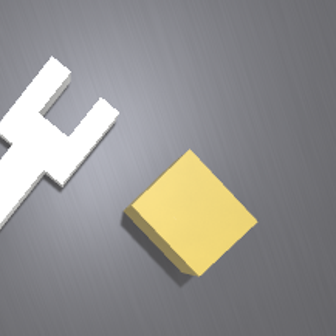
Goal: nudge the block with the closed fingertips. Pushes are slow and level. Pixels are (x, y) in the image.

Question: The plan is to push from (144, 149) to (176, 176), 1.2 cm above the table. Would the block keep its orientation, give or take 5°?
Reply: No.
